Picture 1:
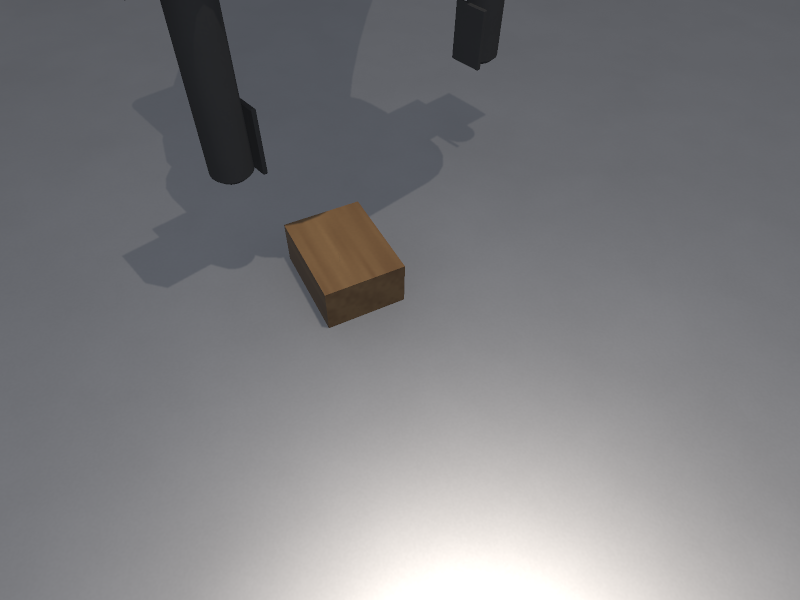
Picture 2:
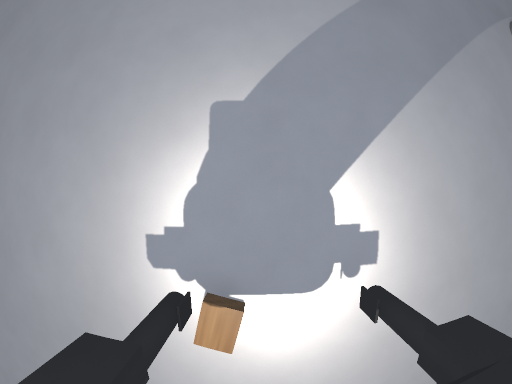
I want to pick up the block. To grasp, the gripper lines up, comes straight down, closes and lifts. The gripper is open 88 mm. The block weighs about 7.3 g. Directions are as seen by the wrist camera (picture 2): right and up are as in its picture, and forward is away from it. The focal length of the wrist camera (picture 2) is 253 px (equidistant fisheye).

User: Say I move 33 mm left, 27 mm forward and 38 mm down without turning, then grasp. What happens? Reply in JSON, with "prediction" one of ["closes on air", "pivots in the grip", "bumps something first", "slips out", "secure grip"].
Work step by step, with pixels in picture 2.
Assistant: Open fingertips: (158, 331) and (290, 335)
Their height above the table: 7 mm
Way in: clear.
The fingers overlap it by 8 mm from their tips.
Width at the pads: 27 mm
Once gripped, the pads press on it about 5° from head-on.
Weight: about 7.3 g
Center of mass: (219, 323), 11 mm horizontally from the middle of where it's gripped
The pads can hold that.
Answer: {"prediction": "secure grip"}

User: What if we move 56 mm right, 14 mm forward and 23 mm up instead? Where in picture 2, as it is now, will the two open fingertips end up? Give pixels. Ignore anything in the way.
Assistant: (297, 253) and (430, 242)

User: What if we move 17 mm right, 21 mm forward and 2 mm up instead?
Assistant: (228, 286) and (372, 278)

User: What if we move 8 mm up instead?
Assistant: (190, 287) and (361, 282)

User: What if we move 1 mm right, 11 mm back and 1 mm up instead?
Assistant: (186, 309) and (369, 302)

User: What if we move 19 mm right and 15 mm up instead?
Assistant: (227, 276) and (394, 266)
